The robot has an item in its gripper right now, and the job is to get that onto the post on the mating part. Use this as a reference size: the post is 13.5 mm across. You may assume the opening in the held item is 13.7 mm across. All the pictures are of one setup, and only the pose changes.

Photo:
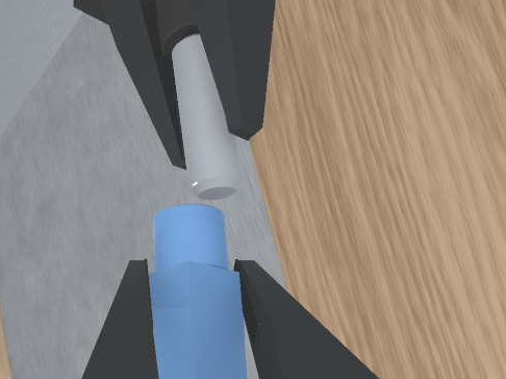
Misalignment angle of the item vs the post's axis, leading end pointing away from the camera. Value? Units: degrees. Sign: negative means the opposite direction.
5.1
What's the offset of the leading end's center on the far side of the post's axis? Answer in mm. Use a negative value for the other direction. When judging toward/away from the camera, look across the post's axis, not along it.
9.3
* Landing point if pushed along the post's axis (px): (187, 209)

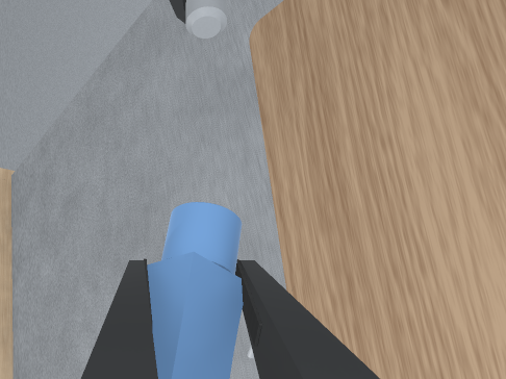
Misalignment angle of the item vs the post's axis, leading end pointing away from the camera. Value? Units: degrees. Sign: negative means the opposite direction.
4.3
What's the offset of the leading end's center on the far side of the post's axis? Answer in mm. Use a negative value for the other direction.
2.2
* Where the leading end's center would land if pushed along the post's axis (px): (205, 32)

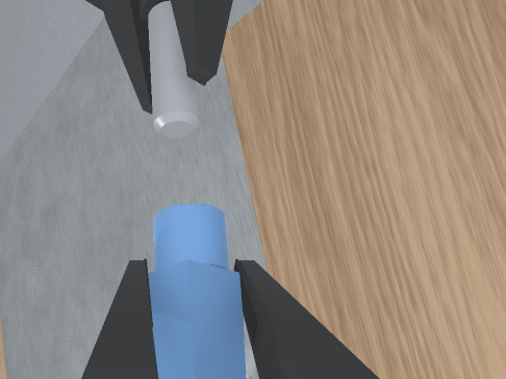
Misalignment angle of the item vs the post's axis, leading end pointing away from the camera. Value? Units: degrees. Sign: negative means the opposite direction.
1.9
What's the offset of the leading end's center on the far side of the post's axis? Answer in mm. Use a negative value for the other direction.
-0.8
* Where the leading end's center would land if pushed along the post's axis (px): (182, 127)

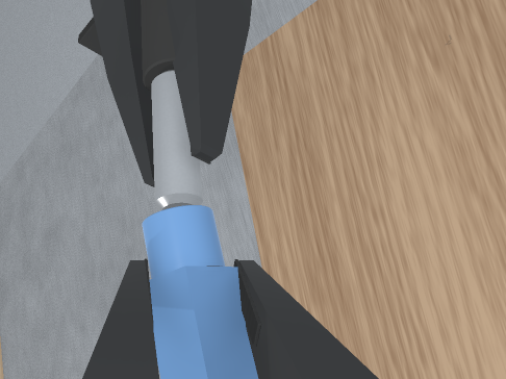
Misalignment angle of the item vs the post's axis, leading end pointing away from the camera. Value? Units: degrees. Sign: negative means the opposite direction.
-4.3
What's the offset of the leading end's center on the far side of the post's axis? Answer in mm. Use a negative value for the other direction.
-4.4
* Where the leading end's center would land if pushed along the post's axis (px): (176, 203)

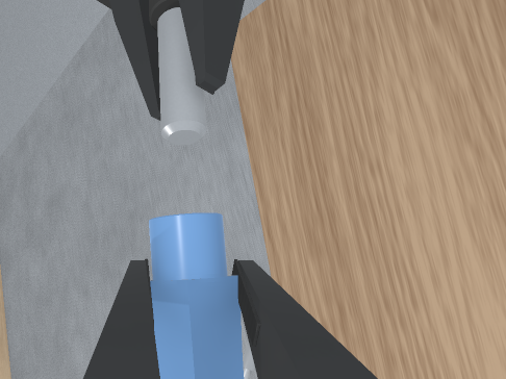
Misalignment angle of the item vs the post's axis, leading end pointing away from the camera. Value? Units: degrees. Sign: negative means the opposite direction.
-13.7
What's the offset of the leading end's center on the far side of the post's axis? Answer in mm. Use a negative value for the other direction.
-8.2
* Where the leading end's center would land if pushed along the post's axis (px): (180, 124)

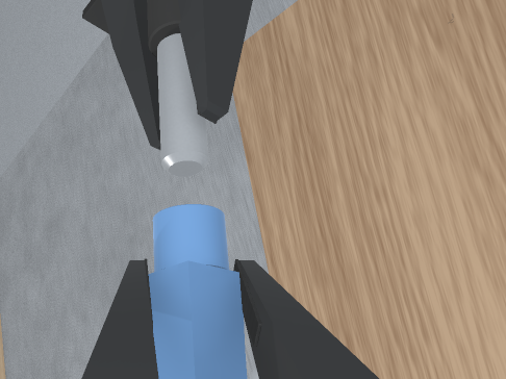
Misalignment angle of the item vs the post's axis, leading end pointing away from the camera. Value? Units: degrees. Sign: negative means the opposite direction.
0.0
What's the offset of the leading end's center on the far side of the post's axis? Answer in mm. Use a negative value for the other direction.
0.0
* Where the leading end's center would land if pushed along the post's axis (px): (185, 168)

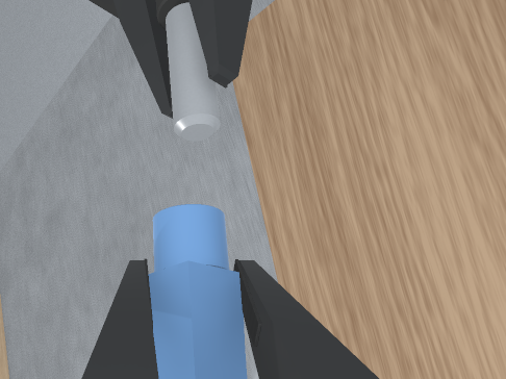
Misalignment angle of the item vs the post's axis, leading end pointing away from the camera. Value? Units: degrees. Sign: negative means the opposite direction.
0.3
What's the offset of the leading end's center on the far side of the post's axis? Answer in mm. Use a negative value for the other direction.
0.0
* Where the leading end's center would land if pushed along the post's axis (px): (181, 134)

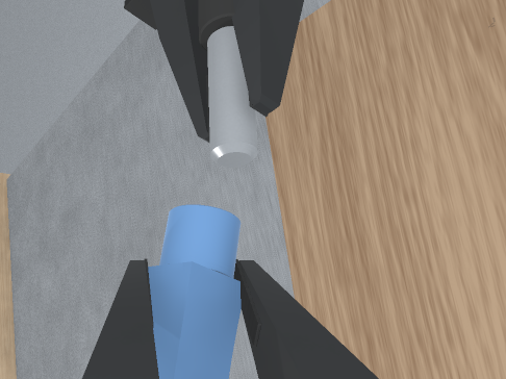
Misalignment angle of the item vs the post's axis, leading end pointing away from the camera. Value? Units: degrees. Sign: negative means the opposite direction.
-0.2
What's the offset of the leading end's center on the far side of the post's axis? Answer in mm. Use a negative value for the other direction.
-3.6
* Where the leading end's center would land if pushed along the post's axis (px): (203, 156)
